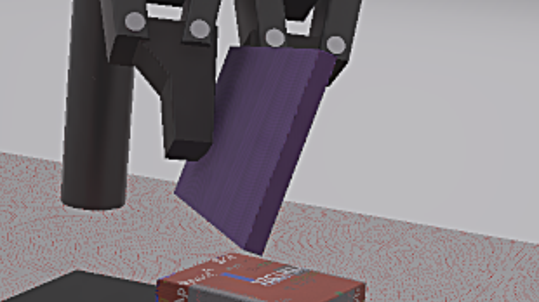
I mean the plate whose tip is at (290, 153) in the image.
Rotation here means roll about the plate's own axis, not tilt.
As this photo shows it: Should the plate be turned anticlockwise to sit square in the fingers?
Yes
